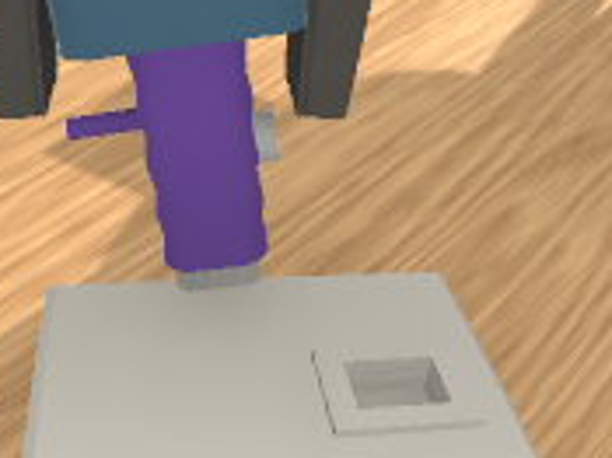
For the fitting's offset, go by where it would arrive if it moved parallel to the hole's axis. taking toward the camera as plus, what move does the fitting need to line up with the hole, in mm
+20 mm
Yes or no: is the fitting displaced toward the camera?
No
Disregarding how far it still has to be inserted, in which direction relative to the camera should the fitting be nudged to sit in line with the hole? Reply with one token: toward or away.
toward
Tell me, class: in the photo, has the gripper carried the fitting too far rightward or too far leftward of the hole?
It has carried it too far leftward.
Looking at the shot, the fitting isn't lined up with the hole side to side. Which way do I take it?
Right
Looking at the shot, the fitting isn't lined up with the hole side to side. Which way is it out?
Left
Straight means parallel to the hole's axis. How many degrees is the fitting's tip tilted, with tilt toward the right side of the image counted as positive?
7°
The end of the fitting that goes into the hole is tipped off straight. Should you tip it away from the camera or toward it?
toward
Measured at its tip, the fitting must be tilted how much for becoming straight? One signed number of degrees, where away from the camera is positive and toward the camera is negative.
-6°
